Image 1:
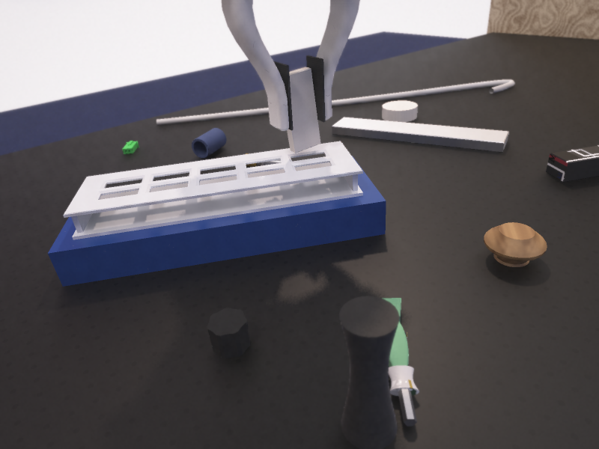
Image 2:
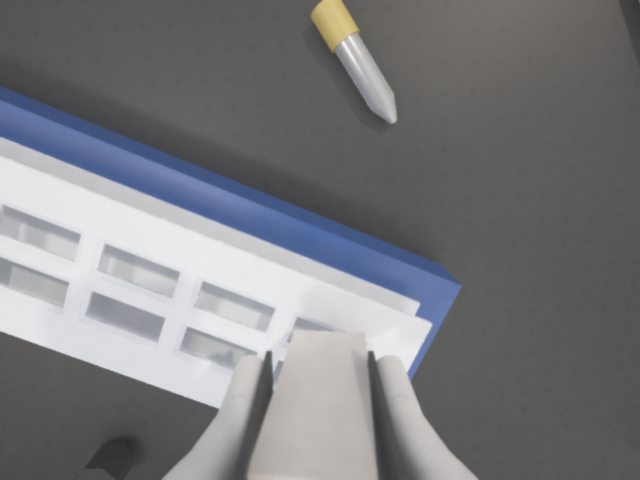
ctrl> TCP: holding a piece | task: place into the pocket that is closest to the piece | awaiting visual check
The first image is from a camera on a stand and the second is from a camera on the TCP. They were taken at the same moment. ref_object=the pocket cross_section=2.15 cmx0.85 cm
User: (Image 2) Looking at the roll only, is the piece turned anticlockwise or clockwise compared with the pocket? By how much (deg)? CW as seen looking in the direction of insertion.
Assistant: 22 degrees anticlockwise
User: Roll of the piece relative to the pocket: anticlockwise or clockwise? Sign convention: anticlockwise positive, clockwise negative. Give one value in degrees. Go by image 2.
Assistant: +22
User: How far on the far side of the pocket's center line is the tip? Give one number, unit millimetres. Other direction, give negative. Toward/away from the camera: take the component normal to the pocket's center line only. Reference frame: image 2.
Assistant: -3.5
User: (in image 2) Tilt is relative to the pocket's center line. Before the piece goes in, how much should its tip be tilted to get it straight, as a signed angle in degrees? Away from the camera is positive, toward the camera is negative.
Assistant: -2°
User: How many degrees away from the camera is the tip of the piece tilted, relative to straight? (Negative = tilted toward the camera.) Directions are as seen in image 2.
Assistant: 2°
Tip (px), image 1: x=305, y=147
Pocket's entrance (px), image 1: x=308, y=155
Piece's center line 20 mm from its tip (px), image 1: x=301, y=116
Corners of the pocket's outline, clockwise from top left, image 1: x=290, y=155, x=323, y=150, x=326, y=155, x=292, y=160
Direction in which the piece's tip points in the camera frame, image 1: [0.15, 0.84, 0.51]
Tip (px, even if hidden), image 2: x=329, y=340
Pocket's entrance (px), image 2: x=327, y=344
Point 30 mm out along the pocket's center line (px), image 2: x=326, y=423
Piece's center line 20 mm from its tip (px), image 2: x=324, y=385
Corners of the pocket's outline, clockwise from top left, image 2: x=297, y=318, x=368, y=345, x=356, y=369, x=286, y=343
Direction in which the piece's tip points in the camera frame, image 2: [0.08, -0.21, 0.97]
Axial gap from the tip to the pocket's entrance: 3.8 mm
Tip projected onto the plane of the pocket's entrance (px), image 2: x=329, y=333
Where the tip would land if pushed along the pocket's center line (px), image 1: x=306, y=153
